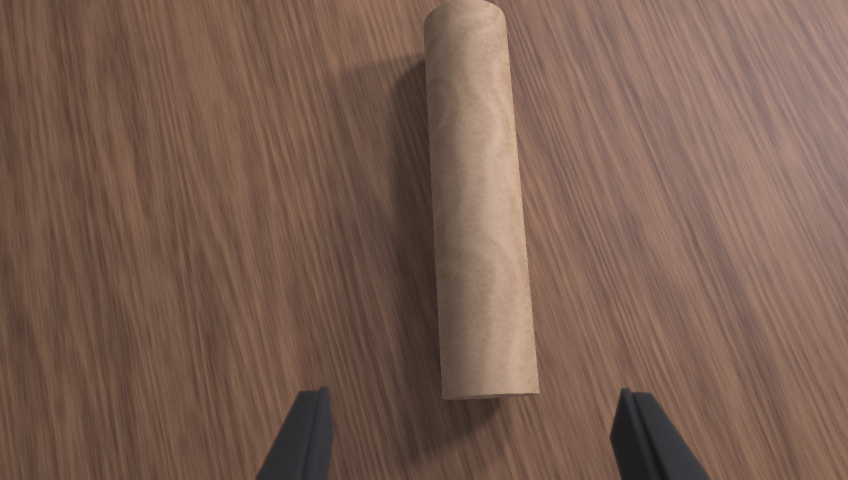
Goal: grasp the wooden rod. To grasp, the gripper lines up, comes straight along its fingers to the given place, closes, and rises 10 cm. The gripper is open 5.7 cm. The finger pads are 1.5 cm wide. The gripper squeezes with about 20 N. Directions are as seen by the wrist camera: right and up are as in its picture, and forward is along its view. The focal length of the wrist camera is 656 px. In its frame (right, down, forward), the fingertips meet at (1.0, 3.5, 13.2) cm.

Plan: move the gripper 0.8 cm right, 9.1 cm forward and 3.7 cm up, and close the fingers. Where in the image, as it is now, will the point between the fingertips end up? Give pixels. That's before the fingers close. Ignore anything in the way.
(475, 234)

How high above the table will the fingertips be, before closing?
4.5 cm

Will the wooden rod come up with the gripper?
No.

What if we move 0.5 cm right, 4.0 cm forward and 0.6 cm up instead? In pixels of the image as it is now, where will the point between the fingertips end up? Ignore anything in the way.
(479, 349)

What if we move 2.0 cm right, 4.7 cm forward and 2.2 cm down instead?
(533, 449)

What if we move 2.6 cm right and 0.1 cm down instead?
(602, 416)

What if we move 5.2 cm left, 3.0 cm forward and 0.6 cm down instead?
(251, 403)
